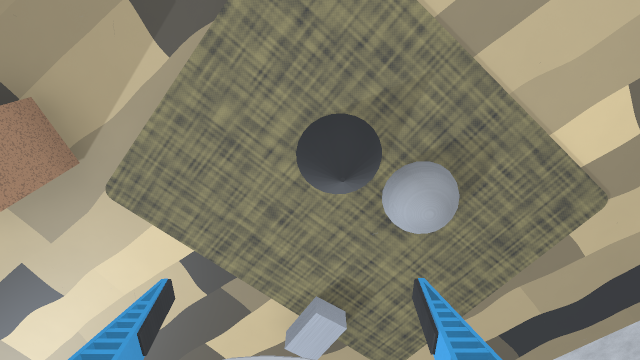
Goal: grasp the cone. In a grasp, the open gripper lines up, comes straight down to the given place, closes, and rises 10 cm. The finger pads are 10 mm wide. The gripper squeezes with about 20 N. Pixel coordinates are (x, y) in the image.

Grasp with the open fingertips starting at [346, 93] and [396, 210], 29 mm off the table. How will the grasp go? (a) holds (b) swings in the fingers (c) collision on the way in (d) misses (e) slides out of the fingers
d
